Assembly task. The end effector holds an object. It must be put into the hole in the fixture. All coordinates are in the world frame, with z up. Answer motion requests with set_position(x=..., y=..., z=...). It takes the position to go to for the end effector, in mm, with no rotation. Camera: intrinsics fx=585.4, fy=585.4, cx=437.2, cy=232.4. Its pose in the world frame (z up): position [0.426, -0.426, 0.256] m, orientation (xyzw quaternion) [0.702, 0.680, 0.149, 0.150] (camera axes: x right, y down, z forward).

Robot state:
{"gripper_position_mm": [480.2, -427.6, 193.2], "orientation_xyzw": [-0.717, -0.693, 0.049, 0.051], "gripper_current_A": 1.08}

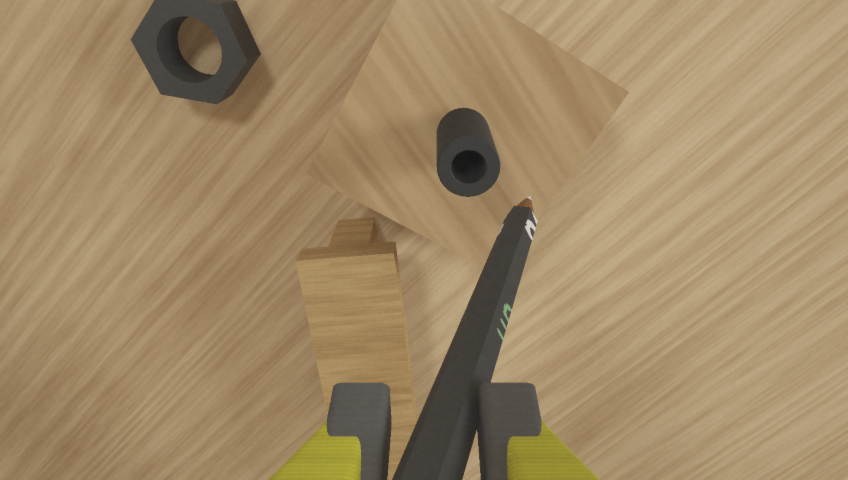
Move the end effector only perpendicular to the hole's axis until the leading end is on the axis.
set_position(x=477.6, y=-442.5, z=193.2)
